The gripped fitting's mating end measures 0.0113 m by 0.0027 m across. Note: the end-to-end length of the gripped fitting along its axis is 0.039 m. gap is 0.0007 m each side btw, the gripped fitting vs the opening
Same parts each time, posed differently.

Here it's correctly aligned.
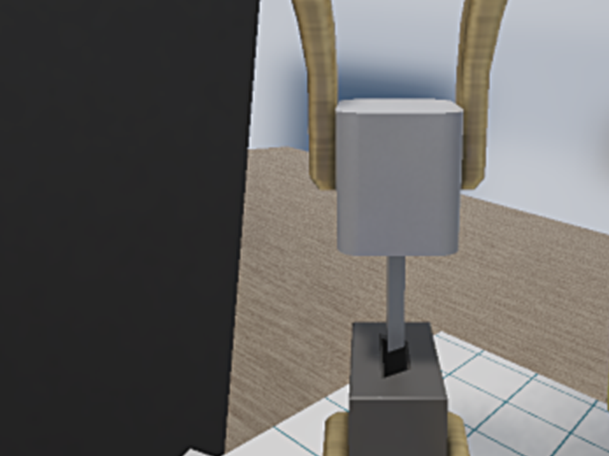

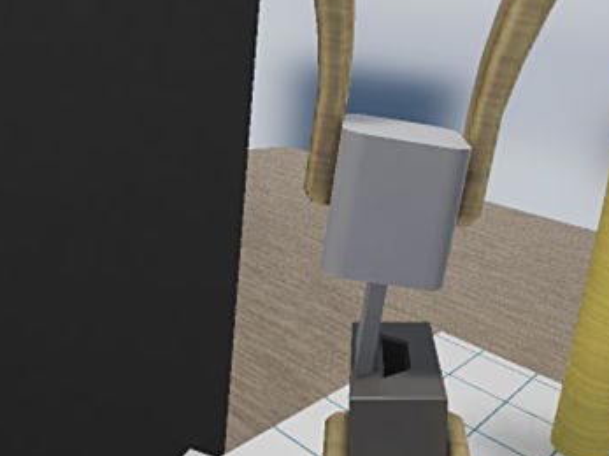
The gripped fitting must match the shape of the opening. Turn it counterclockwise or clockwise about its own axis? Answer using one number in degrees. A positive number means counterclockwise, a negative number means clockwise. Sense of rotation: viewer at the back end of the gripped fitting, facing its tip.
0

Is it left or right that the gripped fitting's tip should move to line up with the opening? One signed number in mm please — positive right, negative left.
5.3

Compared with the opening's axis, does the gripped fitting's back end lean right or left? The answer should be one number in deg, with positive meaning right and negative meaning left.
9

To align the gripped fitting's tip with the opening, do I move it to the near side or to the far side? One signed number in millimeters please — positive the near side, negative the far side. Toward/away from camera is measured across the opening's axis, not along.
-2.7

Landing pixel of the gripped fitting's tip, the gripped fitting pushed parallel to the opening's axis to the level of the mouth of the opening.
[363, 362]

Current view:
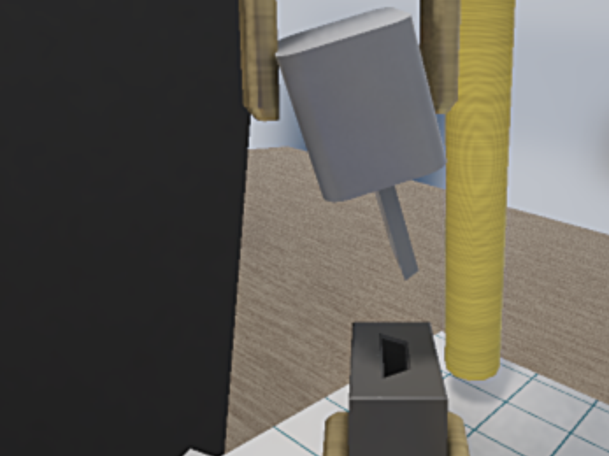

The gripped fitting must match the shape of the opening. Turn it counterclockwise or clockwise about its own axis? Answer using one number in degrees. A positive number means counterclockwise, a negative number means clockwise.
-8

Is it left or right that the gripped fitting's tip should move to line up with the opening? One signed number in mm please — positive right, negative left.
-1.7

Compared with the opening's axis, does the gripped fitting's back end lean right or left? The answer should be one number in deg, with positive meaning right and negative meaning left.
-15

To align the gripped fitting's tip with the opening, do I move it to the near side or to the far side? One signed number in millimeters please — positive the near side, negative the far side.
-0.2

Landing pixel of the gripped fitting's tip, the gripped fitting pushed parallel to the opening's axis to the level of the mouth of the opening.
[404, 355]

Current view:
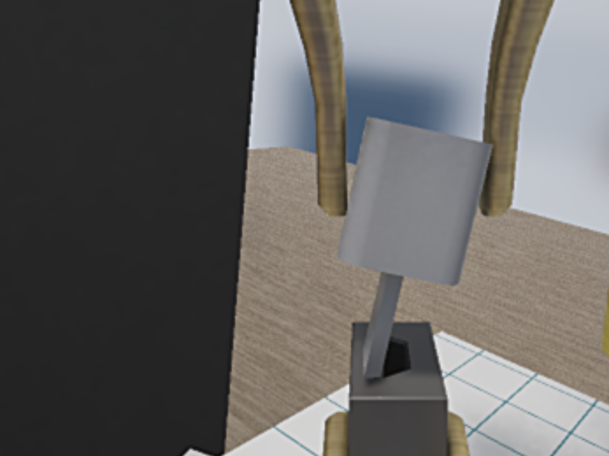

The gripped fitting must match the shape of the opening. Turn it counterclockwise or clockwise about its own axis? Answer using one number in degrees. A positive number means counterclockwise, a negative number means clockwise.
0

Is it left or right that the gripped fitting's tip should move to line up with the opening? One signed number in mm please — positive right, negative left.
3.9

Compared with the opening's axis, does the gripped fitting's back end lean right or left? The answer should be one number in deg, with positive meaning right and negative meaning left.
12

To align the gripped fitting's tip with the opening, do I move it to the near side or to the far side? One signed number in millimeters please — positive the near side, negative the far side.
-5.3

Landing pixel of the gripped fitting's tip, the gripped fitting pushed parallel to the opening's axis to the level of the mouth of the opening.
[371, 370]

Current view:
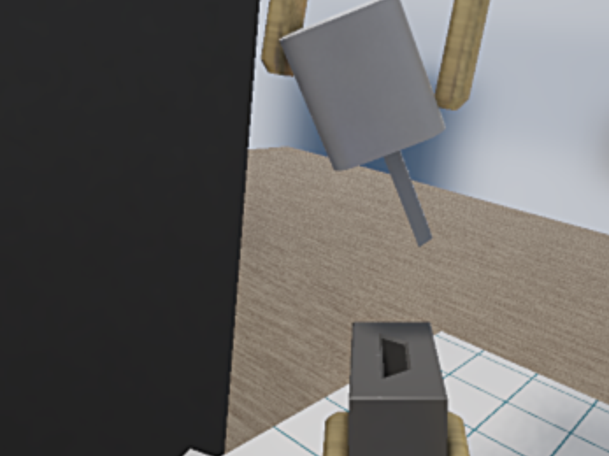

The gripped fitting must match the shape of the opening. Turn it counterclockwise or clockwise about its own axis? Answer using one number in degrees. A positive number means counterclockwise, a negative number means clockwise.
-1

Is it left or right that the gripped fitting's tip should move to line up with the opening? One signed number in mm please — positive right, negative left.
-4.5

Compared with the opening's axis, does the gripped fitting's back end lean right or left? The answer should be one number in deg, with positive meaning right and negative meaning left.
-21

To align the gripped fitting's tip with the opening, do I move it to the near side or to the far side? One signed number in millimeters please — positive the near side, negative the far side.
6.4

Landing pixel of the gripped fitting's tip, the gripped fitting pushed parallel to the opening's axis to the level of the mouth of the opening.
[420, 337]

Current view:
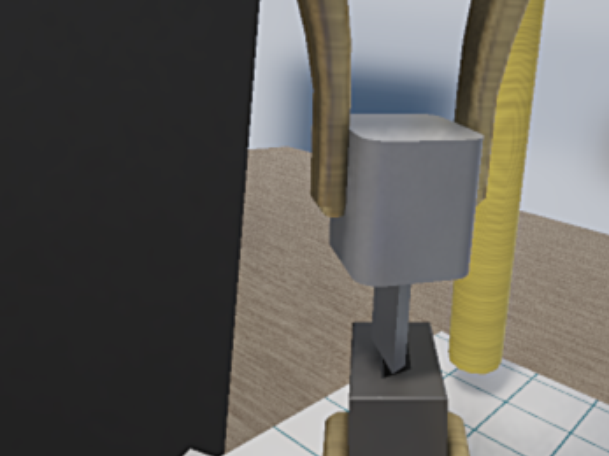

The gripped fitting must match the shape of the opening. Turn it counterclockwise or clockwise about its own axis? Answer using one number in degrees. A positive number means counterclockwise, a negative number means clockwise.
-18

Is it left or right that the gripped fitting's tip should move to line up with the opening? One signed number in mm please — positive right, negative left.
1.0

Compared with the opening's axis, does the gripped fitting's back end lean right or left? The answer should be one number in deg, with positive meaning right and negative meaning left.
3

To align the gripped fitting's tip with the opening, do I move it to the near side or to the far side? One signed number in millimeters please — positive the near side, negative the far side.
-1.7

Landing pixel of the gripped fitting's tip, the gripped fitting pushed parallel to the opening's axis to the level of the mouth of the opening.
[388, 359]

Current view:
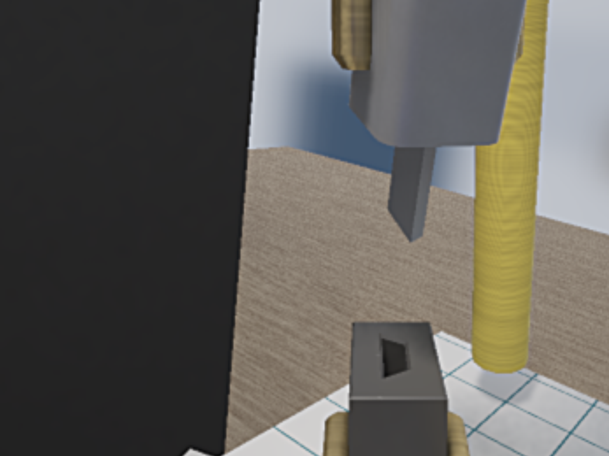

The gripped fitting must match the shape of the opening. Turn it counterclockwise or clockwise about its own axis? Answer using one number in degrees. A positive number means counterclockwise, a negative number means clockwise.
-18

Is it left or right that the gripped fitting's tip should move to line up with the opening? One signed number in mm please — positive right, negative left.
-1.6

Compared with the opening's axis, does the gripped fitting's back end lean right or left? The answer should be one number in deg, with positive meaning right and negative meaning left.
6

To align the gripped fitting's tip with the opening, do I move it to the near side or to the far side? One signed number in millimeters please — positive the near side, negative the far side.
0.2

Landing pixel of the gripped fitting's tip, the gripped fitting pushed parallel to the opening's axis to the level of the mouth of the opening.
[403, 354]

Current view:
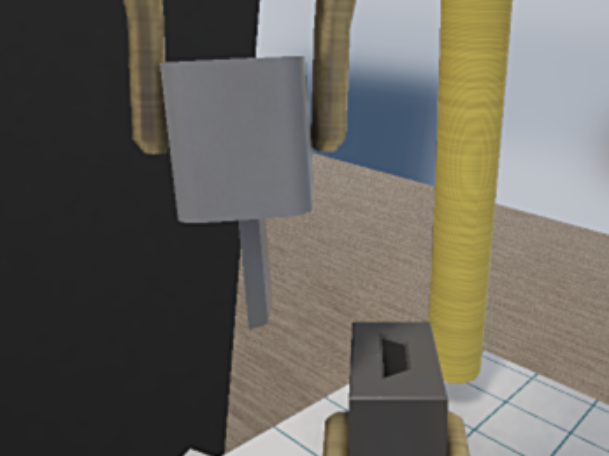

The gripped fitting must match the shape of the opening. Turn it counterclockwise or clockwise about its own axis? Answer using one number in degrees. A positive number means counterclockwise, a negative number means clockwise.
-4

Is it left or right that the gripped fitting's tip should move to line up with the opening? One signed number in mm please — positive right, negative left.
21.5

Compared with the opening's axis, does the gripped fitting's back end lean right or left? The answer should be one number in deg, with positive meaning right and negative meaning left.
-3

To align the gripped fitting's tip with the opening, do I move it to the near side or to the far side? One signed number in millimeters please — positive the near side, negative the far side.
-5.5

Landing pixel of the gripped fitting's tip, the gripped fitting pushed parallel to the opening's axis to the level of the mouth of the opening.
[264, 376]
